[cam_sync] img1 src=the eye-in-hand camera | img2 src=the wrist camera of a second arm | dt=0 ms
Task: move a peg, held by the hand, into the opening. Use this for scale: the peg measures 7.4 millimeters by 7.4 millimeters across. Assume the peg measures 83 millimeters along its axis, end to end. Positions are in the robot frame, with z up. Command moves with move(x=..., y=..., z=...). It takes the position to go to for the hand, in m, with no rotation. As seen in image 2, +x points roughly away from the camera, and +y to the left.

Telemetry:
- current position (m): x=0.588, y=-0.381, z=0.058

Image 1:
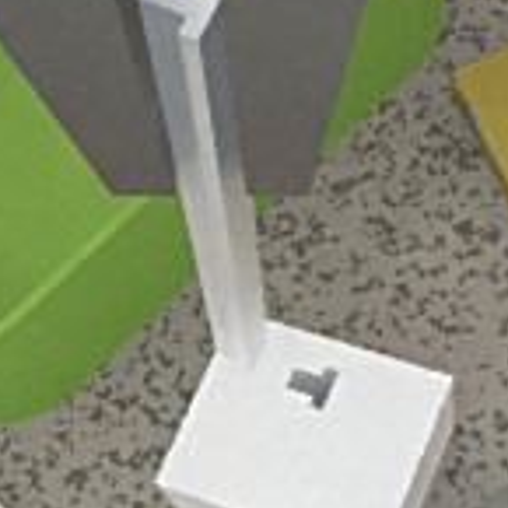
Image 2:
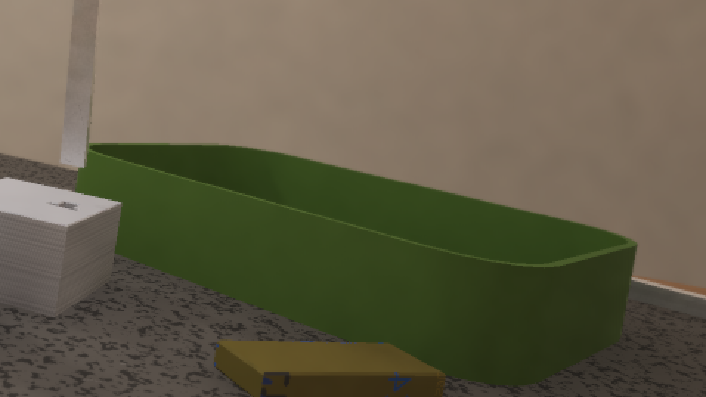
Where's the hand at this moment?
x=0.588, y=-0.381, z=0.058
